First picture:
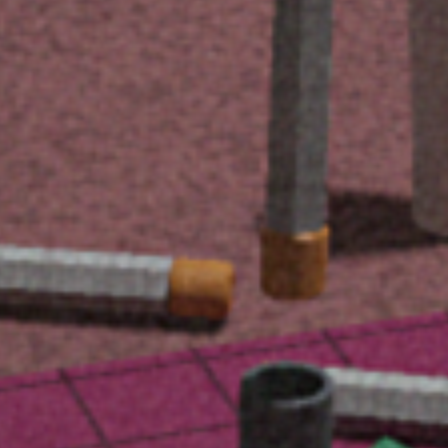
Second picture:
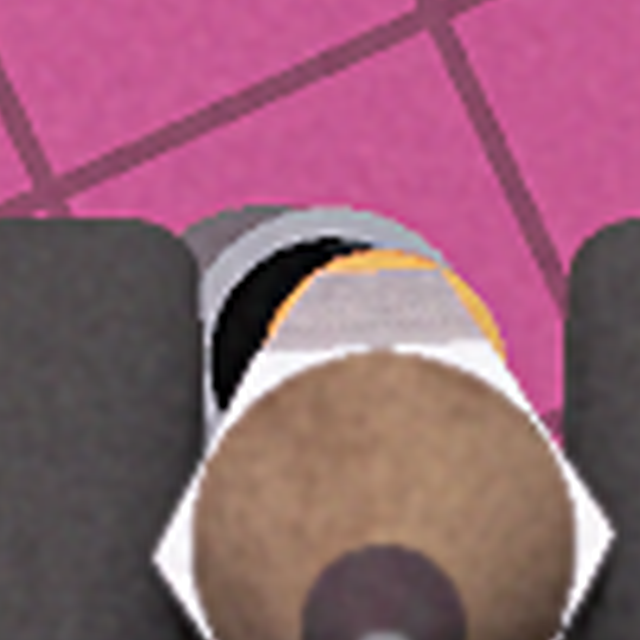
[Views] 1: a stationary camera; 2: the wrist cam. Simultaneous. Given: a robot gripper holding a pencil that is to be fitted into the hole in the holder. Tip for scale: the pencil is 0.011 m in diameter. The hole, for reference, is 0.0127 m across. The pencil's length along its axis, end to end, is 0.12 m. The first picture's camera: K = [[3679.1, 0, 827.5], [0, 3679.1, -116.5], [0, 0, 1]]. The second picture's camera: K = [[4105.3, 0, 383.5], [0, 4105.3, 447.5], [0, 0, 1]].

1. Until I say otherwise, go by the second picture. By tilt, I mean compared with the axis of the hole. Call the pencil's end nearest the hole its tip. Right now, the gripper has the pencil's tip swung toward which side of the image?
Right
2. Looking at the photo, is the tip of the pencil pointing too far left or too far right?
It's pointing too far right.
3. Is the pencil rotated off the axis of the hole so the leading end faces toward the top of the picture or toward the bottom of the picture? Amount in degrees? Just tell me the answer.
0.2° up
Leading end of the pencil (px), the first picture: (292, 292)
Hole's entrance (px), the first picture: (286, 383)
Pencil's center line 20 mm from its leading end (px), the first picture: (297, 177)
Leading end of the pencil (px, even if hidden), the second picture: (383, 365)
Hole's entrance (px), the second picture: (331, 360)
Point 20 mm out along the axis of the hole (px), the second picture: (377, 377)
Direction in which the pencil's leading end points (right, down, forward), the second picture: [0.00, -0.07, 1.00]
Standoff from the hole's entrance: 0.0171 m
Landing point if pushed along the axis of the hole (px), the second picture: (343, 351)
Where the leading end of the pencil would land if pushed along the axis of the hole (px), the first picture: (289, 385)
